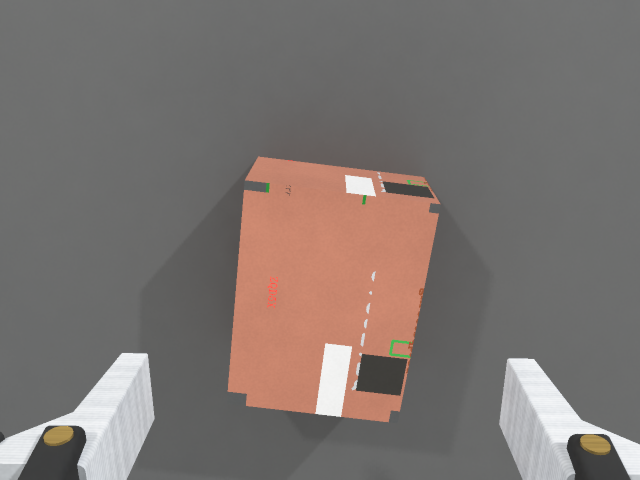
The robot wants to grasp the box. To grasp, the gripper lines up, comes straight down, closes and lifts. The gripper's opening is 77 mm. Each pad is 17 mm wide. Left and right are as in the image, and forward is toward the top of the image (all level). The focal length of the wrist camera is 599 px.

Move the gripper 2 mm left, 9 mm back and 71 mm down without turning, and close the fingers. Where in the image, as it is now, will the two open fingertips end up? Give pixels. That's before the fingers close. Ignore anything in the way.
(207, 290) and (436, 293)

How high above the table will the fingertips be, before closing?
9 mm

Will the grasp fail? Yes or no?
No
